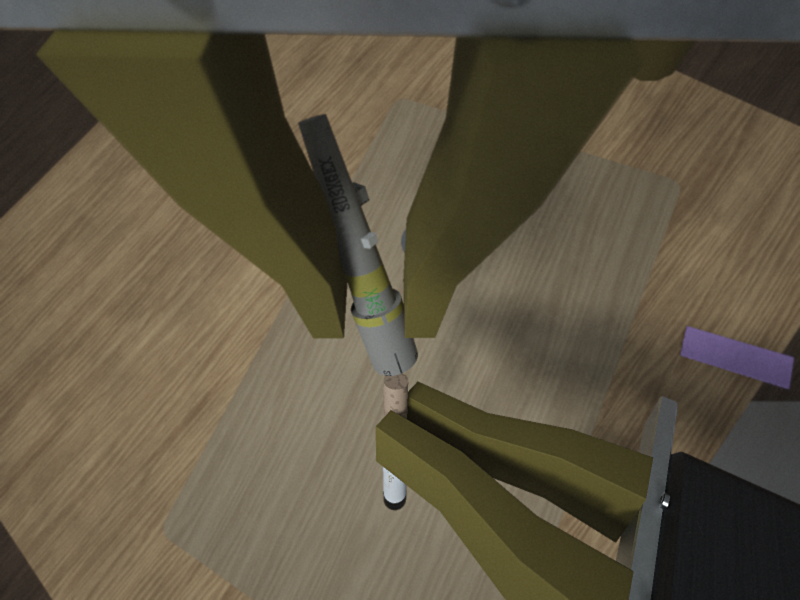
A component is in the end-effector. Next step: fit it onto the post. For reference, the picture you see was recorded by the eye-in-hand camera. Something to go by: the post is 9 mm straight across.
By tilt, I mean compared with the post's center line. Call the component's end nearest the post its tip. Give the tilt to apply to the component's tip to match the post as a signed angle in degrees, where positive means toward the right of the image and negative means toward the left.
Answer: -15°
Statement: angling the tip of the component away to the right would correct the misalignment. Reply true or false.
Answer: false
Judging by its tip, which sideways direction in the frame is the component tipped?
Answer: Right
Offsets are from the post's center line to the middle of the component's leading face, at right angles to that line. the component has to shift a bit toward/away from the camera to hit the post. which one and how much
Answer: away, 4.8 mm
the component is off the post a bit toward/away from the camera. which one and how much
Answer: toward, 4.8 mm
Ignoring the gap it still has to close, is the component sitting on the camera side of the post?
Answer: Yes
